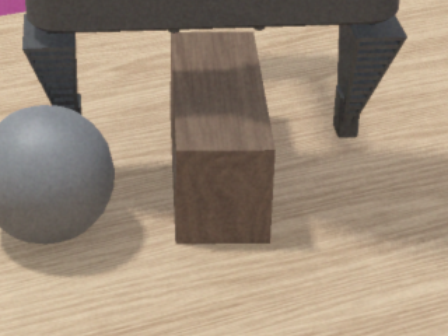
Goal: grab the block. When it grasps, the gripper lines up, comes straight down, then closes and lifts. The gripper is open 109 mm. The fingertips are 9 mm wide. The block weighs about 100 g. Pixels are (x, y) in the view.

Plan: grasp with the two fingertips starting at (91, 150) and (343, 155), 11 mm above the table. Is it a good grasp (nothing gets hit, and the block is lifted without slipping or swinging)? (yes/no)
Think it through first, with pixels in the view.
Way in: clear.
The fingers overlap it by 33 mm from their tips.
Width at the pads: 37 mm
Once gripped, the pads press on it head-on.
Weight: about 100 g
Center of mass: (217, 130), 1 mm horizontally from the middle of where it's gripped
The pads can hold that.
Answer: yes
